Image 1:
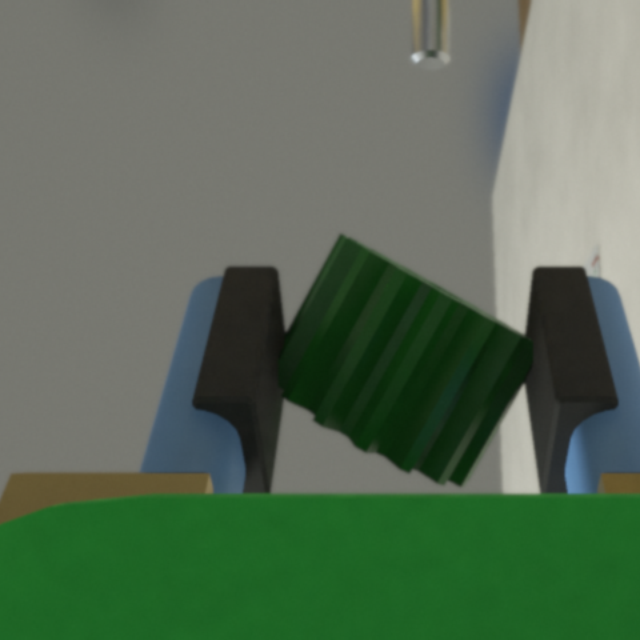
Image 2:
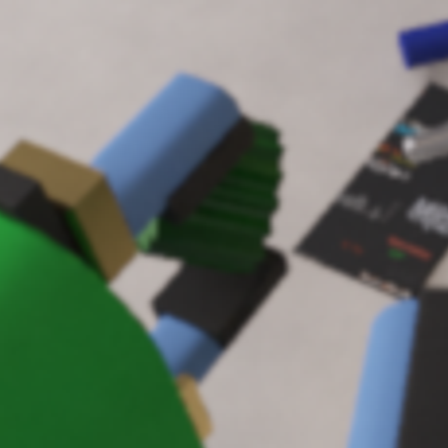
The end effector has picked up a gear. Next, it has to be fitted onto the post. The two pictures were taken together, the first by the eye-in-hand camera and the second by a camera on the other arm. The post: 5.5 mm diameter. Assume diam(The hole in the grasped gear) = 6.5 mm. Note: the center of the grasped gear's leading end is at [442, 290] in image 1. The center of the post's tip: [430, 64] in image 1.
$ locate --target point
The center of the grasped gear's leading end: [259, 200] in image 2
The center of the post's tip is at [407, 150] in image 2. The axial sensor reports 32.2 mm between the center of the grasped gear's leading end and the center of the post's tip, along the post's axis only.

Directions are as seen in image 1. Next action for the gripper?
Swing the gear's tail end 30° right and 12° towards the camera, pivoting on its leading end. Shift the gear 1.5 mm left. Then guide it straight on.
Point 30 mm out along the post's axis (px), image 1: [431, 274]
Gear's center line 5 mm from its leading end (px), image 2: [234, 194]
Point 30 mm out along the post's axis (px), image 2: [268, 191]
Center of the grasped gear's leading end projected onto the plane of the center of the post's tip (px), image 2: [408, 155]
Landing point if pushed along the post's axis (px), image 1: [441, 63]
